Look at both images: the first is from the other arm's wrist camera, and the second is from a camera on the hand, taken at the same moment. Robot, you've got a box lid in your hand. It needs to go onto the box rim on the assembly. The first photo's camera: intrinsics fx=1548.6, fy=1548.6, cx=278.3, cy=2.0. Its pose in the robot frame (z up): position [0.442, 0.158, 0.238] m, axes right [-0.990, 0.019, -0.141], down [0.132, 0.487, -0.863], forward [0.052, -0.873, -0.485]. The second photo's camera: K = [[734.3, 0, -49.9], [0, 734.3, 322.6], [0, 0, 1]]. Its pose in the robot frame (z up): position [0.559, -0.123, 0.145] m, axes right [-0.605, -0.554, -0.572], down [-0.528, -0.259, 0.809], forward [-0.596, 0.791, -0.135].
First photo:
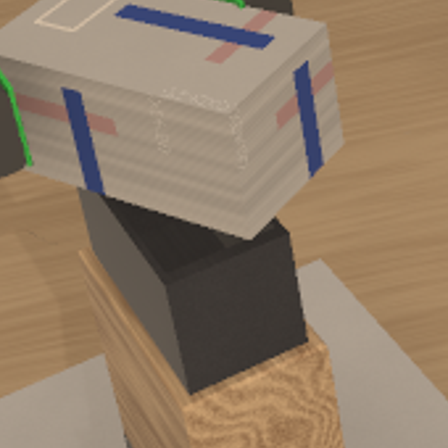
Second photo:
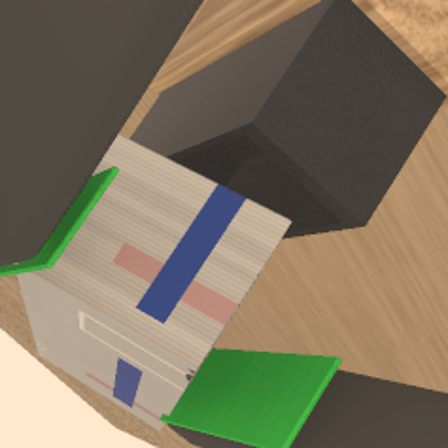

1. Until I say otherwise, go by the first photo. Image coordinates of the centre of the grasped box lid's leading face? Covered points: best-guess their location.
(171, 155)
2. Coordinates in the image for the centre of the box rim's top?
(172, 189)
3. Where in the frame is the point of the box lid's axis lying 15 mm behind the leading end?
(155, 76)
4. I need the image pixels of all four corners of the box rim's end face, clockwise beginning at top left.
(67, 150), (178, 107), (289, 233), (164, 286)
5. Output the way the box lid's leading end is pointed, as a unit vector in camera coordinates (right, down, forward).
[0.14, 0.86, 0.48]
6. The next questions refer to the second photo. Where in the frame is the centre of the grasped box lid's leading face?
(175, 245)
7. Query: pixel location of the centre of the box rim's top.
(209, 201)
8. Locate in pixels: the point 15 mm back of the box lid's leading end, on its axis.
(124, 322)
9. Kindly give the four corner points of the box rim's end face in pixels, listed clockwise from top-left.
(97, 184), (251, 122), (365, 226), (180, 254)
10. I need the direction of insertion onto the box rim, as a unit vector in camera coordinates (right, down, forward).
[0.57, -0.81, 0.14]
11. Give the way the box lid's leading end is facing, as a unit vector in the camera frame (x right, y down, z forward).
[0.57, -0.81, 0.14]
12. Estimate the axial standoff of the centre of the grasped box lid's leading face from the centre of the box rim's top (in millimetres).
8.0
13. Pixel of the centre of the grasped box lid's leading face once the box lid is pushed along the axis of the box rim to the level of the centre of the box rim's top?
(201, 205)
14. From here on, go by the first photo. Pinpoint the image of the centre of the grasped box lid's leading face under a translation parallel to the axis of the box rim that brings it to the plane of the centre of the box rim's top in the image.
(180, 195)
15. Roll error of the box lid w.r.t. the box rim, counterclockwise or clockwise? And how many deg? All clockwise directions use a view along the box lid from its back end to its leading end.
30° counterclockwise
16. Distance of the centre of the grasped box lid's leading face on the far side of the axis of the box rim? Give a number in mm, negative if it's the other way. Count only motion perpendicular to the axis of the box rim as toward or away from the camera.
-2.3
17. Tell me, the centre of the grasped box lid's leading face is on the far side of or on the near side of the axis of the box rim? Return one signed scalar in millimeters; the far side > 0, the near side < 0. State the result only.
-2.3
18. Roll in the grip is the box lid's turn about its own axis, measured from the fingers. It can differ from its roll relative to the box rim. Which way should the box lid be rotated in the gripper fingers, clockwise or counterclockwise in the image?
Clockwise
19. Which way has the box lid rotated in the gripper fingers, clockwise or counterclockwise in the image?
Counterclockwise
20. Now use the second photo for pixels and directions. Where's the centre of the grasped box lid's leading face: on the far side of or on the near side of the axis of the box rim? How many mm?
2.5 mm to the far side
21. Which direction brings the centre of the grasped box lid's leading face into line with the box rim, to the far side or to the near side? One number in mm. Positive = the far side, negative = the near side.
-2.5
